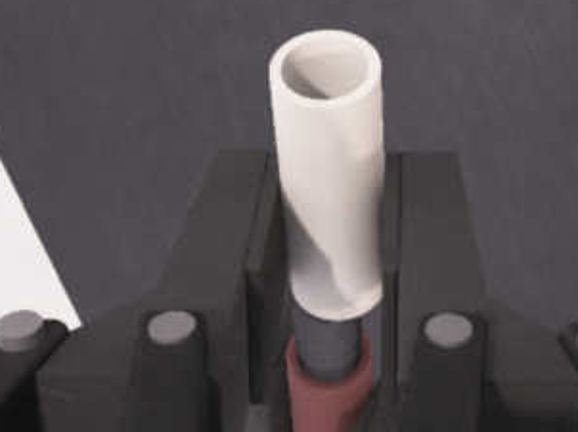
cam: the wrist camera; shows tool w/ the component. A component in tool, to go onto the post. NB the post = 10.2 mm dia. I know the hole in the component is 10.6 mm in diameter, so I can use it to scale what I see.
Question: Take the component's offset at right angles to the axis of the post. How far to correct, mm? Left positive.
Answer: 2.0 mm
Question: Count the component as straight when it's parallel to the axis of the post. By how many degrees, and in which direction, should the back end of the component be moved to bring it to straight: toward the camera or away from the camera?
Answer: 4°, toward the camera
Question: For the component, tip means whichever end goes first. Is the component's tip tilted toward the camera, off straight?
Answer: Yes.
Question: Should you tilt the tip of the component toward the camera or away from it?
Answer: away
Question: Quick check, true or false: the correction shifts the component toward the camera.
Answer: False
